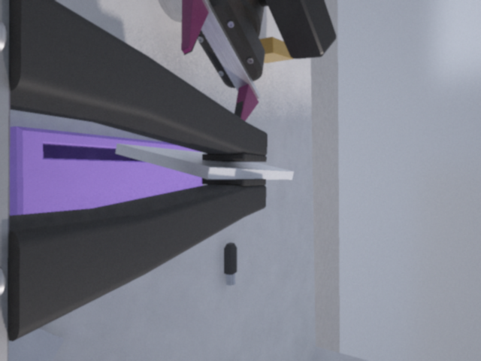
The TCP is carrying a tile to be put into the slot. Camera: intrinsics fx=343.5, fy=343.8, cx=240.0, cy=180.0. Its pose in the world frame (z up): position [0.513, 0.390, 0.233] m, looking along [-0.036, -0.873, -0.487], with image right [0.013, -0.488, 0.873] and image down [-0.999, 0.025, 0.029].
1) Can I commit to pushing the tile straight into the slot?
No. Tilt the tile's rear end 10 deg toward the top of the picture and 5 deg further from the camera, pivoting on its leading end. Shift the tile 7 mm nearer to the camera. Then guide it straight in.
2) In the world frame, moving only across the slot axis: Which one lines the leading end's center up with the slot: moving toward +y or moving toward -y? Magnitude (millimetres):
7 mm +y
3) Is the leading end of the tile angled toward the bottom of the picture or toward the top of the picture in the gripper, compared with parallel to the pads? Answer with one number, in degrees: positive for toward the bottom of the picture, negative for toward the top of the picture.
-11
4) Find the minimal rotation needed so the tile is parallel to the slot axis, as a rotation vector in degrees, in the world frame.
[4, 11, 0]
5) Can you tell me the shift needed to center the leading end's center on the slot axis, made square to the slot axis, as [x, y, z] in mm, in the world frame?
[-0.1, 6.6, 0.0]
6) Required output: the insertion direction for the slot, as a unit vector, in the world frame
[0.00, 0.00, -1.00]
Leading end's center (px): [173, 153]
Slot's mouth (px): [108, 153]
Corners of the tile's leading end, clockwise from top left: [116, 143], [215, 153], [214, 161], [115, 153]
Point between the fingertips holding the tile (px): [246, 170]
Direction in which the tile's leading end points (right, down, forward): [-0.82, -0.22, 0.54]
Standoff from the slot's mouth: 38 mm
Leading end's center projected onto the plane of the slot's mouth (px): [118, 154]
